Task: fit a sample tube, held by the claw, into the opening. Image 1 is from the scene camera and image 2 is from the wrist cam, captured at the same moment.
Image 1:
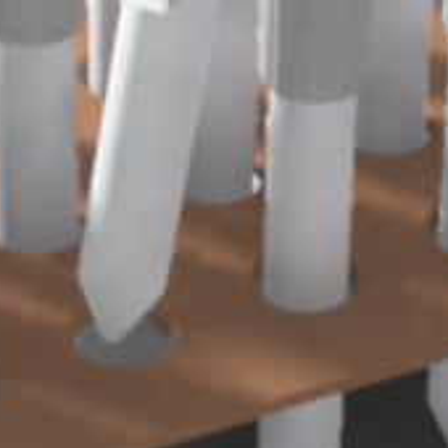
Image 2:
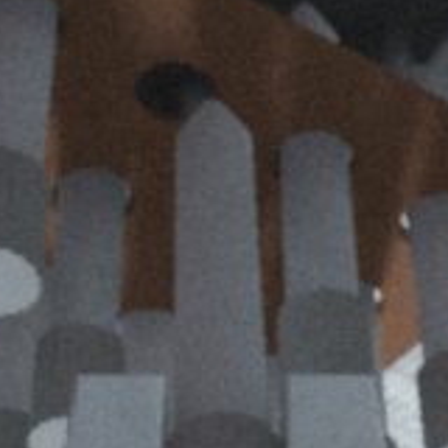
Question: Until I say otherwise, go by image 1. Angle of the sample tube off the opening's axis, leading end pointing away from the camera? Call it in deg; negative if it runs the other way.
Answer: 5.8
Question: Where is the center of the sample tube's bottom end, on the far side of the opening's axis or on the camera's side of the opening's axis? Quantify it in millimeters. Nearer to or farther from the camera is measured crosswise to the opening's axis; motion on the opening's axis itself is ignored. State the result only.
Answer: 5.2 mm to the camera's side
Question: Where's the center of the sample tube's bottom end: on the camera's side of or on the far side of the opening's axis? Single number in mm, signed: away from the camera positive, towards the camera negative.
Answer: -5.2
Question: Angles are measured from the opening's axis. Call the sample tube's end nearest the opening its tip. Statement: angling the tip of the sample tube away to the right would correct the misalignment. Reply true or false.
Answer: true
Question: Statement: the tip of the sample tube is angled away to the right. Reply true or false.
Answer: false
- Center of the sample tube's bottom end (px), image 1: (111, 334)
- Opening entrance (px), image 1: (123, 331)
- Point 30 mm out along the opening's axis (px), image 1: (122, 105)
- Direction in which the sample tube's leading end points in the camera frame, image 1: [-0.18, 0.66, 0.73]
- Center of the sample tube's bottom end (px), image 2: (212, 106)
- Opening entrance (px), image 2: (174, 97)
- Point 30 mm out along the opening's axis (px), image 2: (170, 269)
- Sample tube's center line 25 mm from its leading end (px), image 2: (216, 225)
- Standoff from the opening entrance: 3.6 mm
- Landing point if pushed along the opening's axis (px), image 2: (212, 88)
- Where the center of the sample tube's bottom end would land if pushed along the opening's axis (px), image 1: (111, 360)
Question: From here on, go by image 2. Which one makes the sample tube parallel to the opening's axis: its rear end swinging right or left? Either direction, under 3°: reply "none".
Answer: none
